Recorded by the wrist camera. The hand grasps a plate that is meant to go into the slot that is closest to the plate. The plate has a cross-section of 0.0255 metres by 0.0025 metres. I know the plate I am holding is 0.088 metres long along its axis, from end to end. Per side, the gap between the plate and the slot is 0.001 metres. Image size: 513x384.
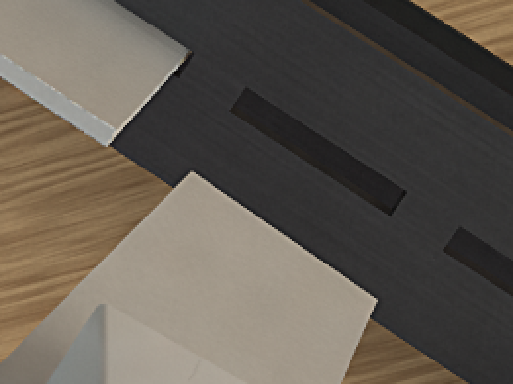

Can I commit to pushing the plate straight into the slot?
Not yet. Swing the plate's tail end 6° right, pivoting on its leading end. Move the plate 0.9 mm right. Then push it straight in.
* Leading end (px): [278, 242]
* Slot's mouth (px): [317, 151]
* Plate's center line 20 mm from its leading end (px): [240, 297]
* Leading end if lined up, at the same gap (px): [285, 246]
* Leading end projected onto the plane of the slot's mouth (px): [311, 147]
